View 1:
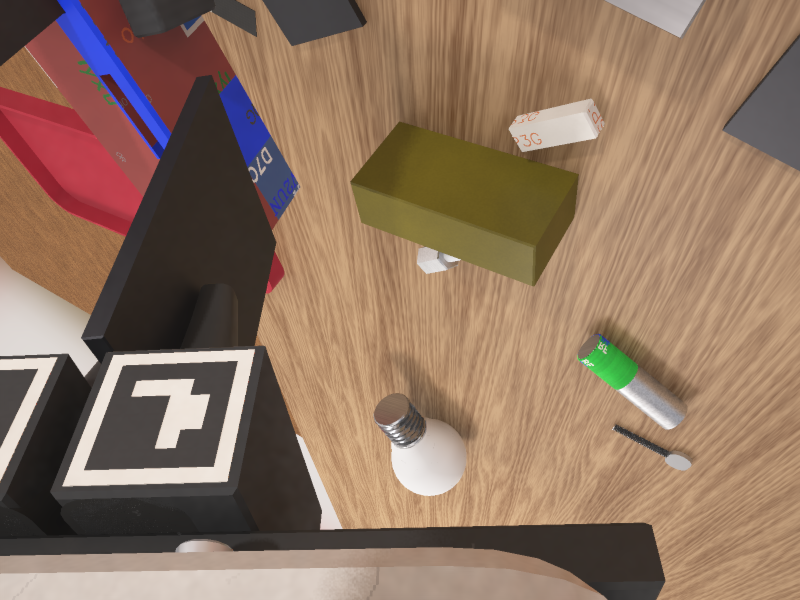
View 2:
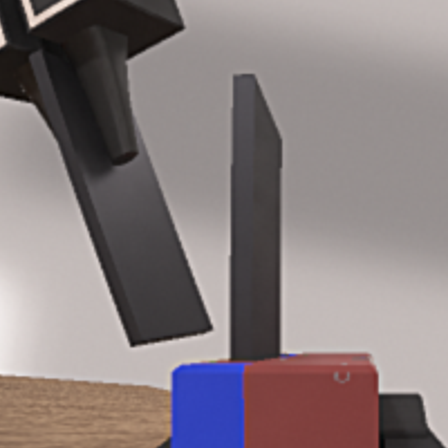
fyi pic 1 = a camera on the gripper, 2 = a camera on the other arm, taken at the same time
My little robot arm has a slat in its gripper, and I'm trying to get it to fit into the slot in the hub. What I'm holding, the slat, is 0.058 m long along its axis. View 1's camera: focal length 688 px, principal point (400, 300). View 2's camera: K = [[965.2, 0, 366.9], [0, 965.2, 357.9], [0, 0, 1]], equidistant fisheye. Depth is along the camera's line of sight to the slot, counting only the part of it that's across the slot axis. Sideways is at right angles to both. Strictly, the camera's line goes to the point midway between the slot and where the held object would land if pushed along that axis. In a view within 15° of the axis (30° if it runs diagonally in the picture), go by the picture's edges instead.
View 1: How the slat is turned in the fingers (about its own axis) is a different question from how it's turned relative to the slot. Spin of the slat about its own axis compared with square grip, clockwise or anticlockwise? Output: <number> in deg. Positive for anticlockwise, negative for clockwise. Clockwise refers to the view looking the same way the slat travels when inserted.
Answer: 5

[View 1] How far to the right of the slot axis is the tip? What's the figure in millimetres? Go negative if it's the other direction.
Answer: 12.5

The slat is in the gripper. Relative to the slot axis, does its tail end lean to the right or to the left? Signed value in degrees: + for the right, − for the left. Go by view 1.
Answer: 11

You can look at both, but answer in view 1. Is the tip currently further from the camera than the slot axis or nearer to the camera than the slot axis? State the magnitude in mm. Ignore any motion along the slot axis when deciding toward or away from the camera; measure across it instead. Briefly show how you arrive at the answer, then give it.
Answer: View 1: tip at (240, 167), slot at (163, 156)
View 2: tip at (176, 338), slot at (288, 354)
Let g be the gap along the axis, d the offset away from view 1's camera, and s the offset to the right in view 1
s ≈ 12.5 mm
In view 1 it looks -7.6 mm out along the axis: 0.84 g + 0.54 d - 0.03 s = -7.6
In view 2 it looks -21.9 mm across the axis (right is positive): 0.9 d - 0.43 s = -21.9
Solving: g = 3.2 mm, d = -18.4 mm
Final answer: Nearer, 18.4 mm

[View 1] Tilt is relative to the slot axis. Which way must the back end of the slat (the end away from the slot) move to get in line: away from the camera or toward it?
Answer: Away from the camera

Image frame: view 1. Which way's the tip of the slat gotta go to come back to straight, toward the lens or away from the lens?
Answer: Toward

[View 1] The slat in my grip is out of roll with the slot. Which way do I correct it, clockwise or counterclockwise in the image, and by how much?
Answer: Counterclockwise, by 11°.

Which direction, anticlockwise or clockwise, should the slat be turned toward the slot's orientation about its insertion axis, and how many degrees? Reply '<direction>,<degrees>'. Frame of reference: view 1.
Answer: anticlockwise,11

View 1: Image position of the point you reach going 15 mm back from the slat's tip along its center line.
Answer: (225, 218)

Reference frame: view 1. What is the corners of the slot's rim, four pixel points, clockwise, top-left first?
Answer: (99, 75), (109, 73), (217, 223), (207, 224)

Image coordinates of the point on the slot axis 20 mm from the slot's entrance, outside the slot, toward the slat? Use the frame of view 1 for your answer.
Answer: (105, 223)

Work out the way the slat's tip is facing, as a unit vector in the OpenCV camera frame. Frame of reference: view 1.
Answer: [0.02, -0.72, 0.69]

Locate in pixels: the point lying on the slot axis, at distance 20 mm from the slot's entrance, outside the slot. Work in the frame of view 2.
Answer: (288, 250)

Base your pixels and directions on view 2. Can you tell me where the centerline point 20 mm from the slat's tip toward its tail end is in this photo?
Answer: (140, 243)

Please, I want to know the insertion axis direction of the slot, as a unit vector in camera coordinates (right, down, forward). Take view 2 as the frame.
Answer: [0.00, 1.00, 0.02]

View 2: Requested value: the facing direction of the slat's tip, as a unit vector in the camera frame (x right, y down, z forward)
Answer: [0.36, 0.93, 0.01]

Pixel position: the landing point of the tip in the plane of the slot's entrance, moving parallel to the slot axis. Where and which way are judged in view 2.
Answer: (176, 354)

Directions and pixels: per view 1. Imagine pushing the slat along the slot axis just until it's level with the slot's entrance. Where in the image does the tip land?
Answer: (248, 156)

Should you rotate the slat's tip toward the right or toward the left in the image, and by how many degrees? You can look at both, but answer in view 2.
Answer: Toward the left, 21°
